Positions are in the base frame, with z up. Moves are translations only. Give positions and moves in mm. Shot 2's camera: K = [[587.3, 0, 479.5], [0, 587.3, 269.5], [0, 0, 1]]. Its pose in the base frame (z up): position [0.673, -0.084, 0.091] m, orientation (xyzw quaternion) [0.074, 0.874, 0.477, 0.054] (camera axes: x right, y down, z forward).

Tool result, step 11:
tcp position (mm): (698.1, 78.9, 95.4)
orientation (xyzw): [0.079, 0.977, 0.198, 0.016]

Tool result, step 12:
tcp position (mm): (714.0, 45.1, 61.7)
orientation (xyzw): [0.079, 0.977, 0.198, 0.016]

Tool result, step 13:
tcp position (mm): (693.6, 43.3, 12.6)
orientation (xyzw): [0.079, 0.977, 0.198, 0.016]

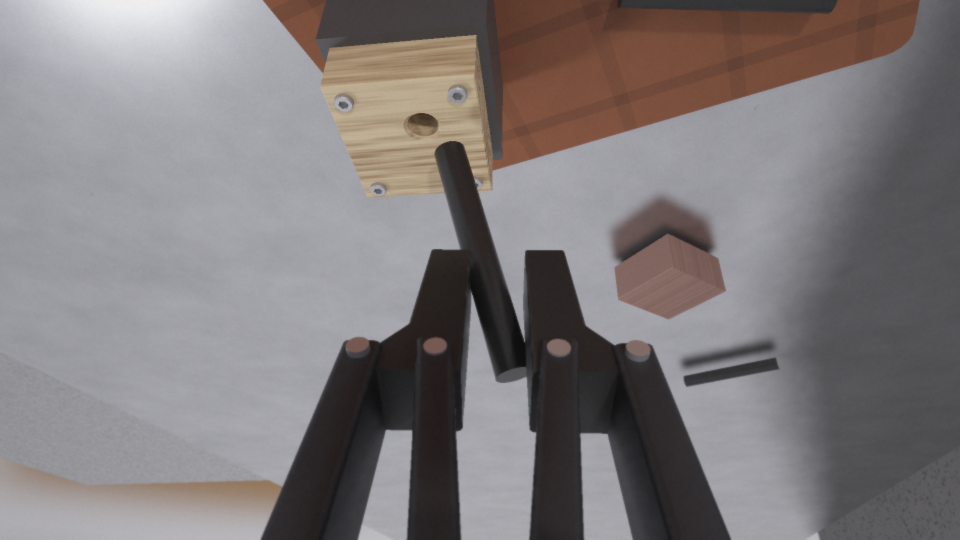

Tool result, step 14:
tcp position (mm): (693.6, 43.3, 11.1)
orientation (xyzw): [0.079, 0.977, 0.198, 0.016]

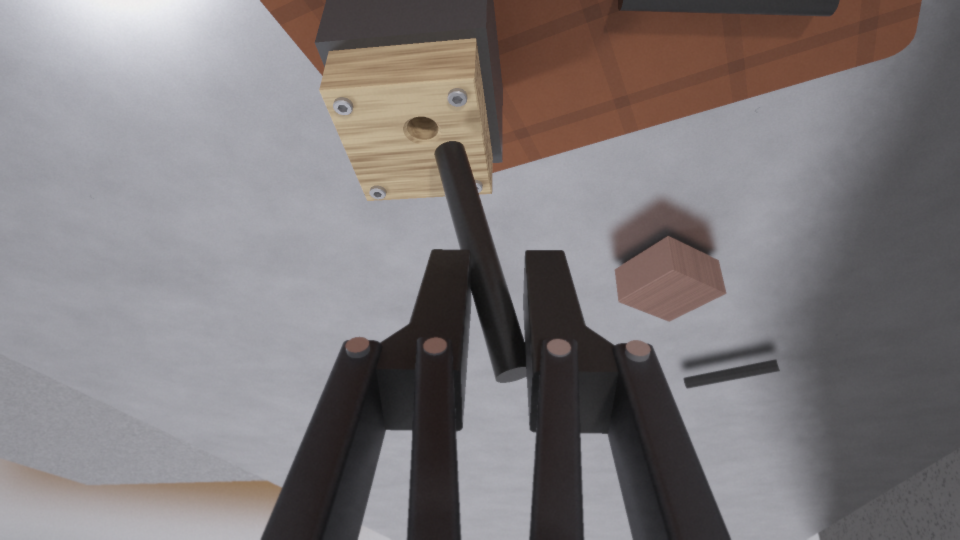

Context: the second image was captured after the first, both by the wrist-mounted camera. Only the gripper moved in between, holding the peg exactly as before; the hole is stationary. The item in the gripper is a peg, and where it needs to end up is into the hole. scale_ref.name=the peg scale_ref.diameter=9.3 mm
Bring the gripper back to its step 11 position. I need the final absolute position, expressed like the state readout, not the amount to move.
(698.1, 78.9, 95.4)
